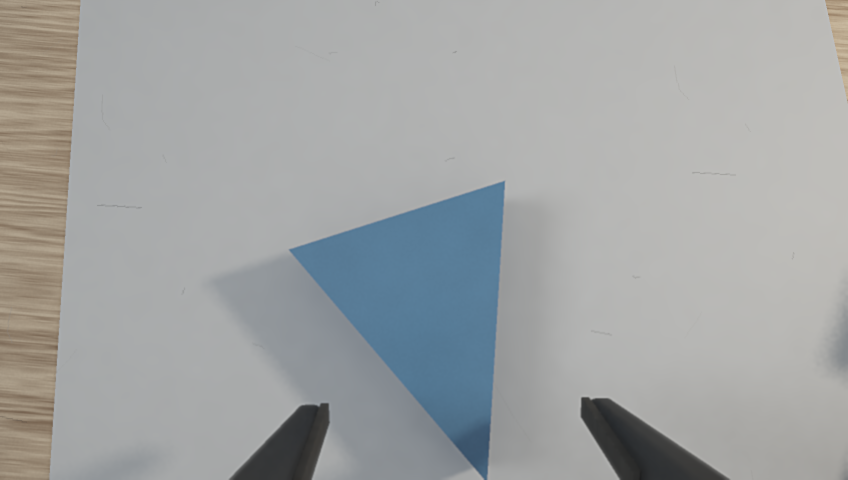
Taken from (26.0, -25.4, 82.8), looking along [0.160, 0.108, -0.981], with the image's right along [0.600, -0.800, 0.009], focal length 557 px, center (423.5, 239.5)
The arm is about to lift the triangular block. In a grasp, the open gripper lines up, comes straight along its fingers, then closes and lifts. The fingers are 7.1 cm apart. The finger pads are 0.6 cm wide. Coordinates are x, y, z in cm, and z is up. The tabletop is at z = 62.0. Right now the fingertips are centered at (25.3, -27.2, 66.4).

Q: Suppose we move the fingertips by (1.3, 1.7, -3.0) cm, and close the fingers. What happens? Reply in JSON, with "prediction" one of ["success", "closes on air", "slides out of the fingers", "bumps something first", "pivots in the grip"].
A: {"prediction": "success"}

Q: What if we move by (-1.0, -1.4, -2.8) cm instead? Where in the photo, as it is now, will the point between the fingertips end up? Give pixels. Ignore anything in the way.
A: (467, 451)

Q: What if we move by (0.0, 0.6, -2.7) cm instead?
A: (434, 389)

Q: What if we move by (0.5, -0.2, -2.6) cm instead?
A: (464, 391)

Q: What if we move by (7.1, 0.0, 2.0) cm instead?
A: (615, 197)

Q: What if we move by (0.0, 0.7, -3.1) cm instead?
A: (431, 386)

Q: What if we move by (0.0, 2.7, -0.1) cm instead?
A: (380, 350)
